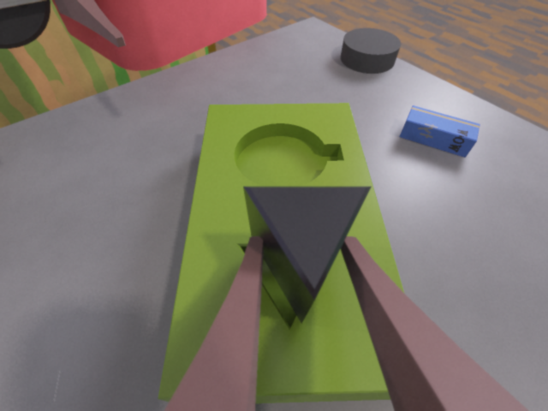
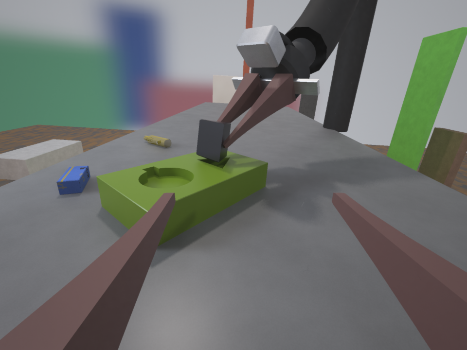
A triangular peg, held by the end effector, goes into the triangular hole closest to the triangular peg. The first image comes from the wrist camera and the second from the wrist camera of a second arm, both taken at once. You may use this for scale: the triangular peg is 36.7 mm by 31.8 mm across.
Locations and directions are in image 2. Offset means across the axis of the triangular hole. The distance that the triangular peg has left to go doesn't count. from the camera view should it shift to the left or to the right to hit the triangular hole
to the right
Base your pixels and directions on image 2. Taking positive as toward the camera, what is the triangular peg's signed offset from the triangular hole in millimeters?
-3 mm
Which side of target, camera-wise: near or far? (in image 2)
Far.
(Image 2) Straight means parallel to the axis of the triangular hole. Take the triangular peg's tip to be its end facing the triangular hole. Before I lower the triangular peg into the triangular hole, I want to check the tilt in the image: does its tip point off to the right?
No
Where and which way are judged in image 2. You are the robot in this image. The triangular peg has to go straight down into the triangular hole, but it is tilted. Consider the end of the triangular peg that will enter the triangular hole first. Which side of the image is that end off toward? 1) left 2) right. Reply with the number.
1
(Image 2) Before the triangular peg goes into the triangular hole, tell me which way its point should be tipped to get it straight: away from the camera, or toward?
Away
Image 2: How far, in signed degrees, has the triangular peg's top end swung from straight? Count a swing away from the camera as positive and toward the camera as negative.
+5.4°
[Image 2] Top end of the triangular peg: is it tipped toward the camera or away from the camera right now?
away
